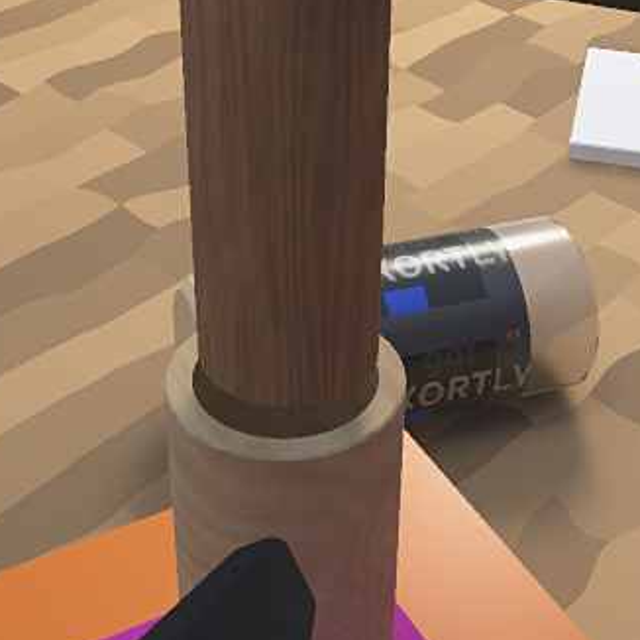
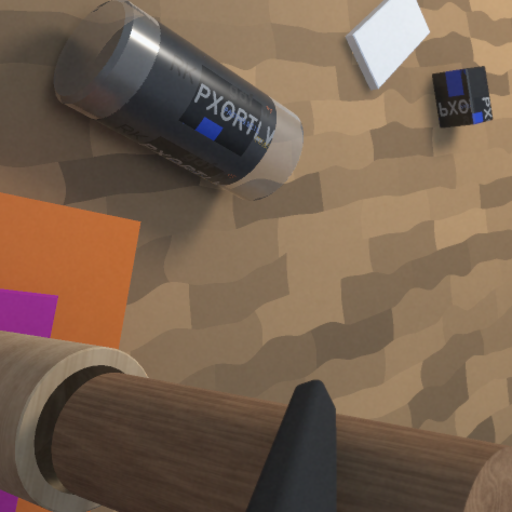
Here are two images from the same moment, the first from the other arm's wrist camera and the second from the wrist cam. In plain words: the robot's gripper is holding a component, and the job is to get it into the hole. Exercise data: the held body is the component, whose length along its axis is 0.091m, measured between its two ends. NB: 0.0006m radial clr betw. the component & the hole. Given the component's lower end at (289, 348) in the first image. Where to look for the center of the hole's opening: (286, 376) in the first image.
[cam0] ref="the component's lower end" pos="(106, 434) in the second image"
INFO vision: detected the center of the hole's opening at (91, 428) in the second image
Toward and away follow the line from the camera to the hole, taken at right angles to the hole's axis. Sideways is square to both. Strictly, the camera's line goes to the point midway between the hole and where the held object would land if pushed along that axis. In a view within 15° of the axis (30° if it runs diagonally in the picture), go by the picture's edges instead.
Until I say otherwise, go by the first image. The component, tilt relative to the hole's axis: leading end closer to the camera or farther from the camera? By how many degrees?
0°
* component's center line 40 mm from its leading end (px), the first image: (286, 79)
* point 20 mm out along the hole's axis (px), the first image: (284, 254)
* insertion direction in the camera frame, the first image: [-0.07, 0.80, 0.59]
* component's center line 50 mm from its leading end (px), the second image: (280, 482)
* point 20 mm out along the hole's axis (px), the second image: (149, 444)
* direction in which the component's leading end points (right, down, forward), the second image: [-0.76, 0.11, 0.64]
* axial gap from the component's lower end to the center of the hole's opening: 5.0 mm
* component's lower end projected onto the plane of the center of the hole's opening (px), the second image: (92, 430)
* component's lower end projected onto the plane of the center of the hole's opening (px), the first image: (289, 377)
